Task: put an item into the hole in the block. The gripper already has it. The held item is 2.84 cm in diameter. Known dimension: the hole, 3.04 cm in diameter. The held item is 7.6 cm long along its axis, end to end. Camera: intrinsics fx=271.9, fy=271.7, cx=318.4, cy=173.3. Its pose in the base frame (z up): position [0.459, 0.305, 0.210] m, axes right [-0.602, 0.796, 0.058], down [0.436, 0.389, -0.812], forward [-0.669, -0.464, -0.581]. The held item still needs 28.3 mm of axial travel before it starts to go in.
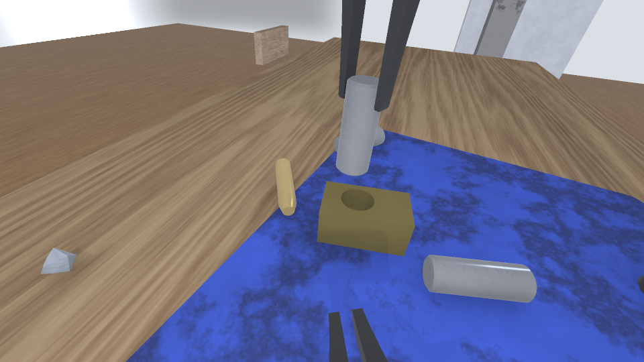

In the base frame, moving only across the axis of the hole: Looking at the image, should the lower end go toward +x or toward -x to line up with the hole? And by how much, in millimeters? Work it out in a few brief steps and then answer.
Move to the right ≈ 10.0 mm, along [-0.43, 0.91, 0.00]
Move away from the viewer ≈ -6.6 mm, along [-0.91, -0.43, 0.00]
x: 10.0 × -0.43 + -6.6 × -0.91 = 1.7 mm
So: +x, 1.7 mm
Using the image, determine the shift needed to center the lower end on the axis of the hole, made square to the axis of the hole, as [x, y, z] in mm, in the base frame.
[1.8, 11.8, 0.0]
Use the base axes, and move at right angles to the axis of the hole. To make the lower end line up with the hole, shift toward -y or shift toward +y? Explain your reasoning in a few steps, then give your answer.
Move to the right ≈ 10.0 mm, along [-0.43, 0.91, 0.00]
Move away from the viewer ≈ -6.6 mm, along [-0.91, -0.43, 0.00]
y: 10.0 × 0.91 + -6.6 × -0.43 = 11.9 mm
So: +y
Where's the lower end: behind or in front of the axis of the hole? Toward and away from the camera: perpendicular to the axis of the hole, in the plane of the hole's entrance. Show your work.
Lower end at (351,168), hole at (357,199)
Gap along the axis ≈ 28.3 mm
Pushed straight in, it lands at (347,192)
Its miss has a component of 4.5 px away from the viewer
Scale that way ≈ 0.68 px/mm
Offset = 4.5 / 0.68 = 6.6 mm
So: Behind
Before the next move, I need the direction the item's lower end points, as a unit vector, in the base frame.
[0.03, 0.00, -1.00]
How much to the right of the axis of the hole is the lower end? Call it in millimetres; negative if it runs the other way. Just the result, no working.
-10.0
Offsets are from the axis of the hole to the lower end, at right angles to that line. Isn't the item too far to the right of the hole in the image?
No
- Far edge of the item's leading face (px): (353,161)
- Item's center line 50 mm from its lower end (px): (361,114)
